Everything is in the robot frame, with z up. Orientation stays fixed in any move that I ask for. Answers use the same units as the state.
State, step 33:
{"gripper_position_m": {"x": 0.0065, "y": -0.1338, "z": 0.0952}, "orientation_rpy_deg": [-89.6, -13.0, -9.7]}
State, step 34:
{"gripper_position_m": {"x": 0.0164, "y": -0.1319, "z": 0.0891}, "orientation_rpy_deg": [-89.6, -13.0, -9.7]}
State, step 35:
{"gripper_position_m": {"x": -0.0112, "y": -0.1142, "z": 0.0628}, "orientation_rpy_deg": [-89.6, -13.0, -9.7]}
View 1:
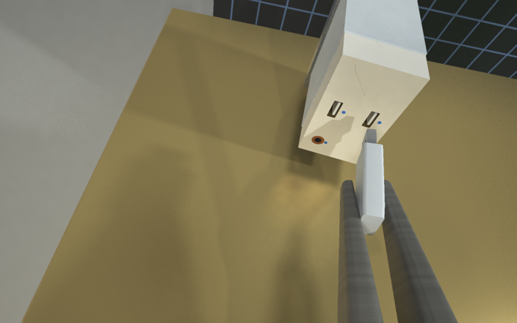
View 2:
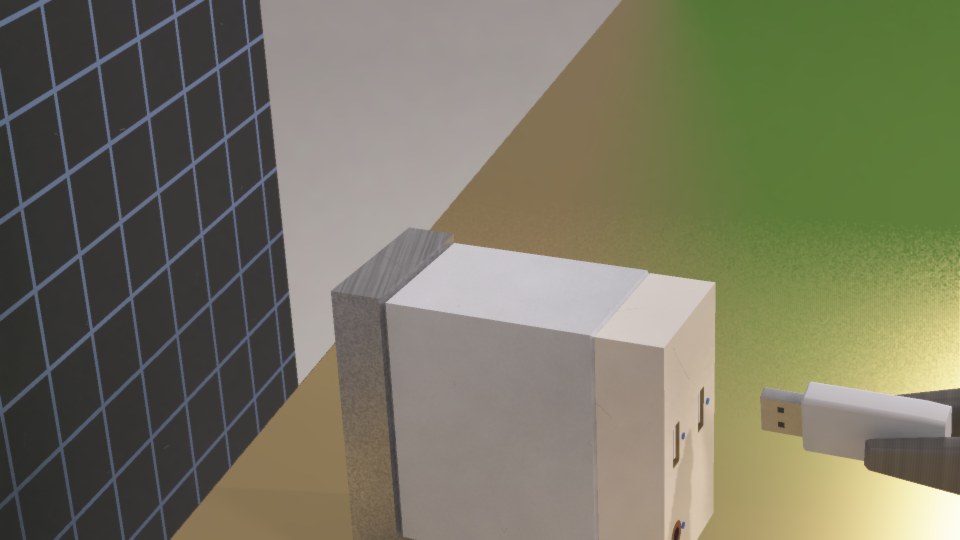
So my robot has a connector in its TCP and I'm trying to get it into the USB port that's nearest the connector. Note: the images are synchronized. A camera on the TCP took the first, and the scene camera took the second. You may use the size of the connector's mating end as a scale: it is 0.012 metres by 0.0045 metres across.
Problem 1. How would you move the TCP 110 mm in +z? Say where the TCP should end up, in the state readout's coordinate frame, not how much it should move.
{"x": -0.0112, "y": -0.1142, "z": 0.1728}
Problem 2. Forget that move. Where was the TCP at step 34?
{"x": 0.0164, "y": -0.1319, "z": 0.0891}
